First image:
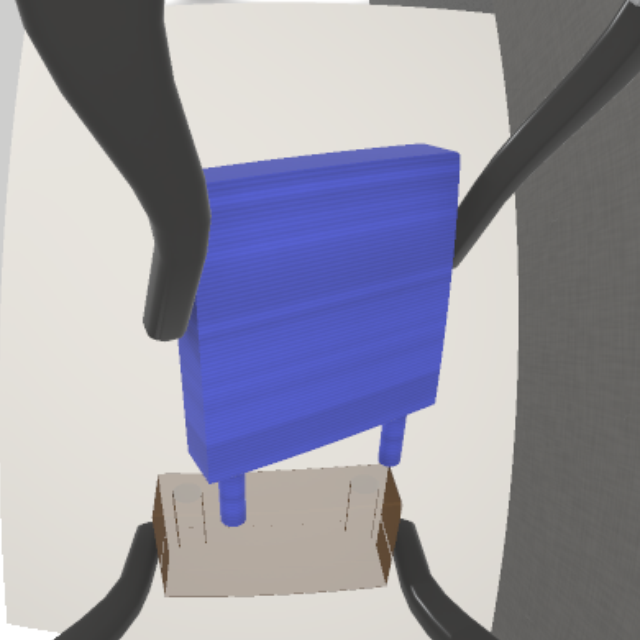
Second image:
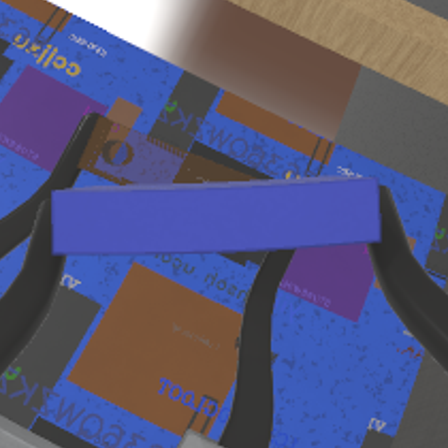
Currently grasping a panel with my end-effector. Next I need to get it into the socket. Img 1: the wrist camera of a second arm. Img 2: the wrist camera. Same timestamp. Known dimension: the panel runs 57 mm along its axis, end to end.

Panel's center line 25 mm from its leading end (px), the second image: (215, 208)
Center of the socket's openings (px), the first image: (276, 489)

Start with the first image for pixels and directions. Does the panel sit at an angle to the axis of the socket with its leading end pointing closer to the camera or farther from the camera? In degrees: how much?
0 degrees
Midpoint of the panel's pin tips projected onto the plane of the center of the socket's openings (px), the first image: (315, 494)
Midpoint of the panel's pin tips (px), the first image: (316, 490)

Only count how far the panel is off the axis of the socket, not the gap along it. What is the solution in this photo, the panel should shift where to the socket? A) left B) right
A

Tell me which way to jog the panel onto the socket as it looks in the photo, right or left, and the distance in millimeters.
Left, 7.0 millimeters
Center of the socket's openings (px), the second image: (187, 182)
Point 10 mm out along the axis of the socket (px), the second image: (185, 183)
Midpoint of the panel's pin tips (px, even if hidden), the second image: (215, 202)

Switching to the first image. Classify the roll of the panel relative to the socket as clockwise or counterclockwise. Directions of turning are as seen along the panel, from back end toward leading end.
Counterclockwise

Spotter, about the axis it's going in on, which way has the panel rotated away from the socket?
Counterclockwise
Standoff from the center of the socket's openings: 0.8 mm

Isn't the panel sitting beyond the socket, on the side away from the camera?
No

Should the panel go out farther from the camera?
Yes

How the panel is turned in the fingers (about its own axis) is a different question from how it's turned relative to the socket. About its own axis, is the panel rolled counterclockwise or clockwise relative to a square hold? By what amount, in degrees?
0 degrees
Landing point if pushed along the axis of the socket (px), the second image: (215, 202)
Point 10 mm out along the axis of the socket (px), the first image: (277, 446)
